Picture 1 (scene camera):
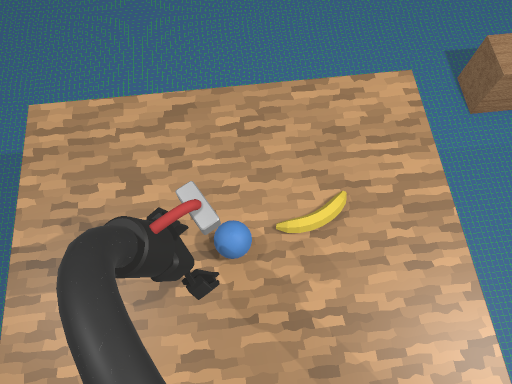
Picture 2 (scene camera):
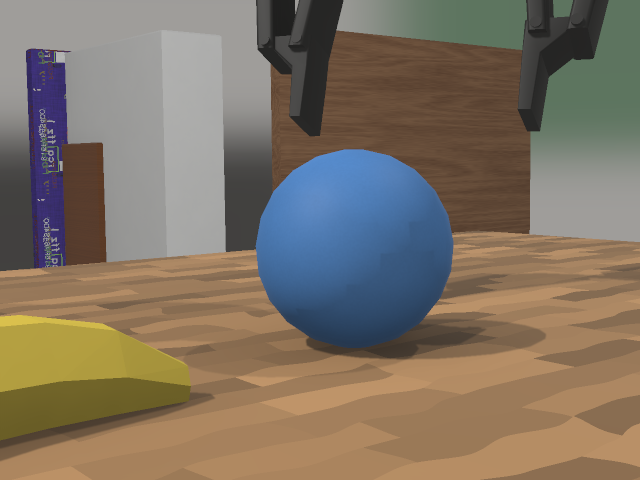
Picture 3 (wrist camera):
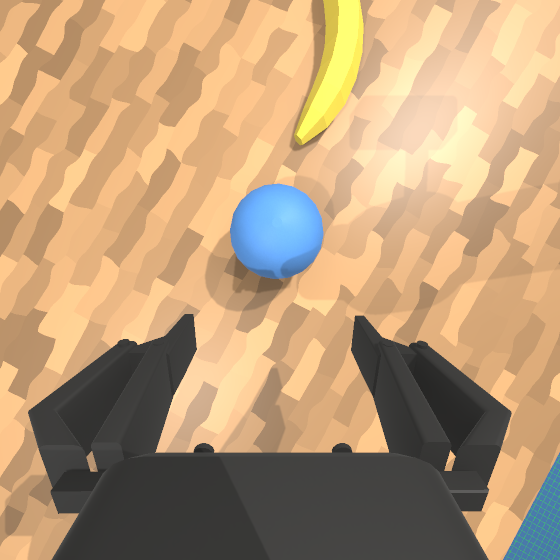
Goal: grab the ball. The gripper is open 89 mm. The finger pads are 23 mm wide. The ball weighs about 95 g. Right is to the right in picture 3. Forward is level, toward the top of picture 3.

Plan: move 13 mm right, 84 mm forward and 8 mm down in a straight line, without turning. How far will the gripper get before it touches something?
All the way
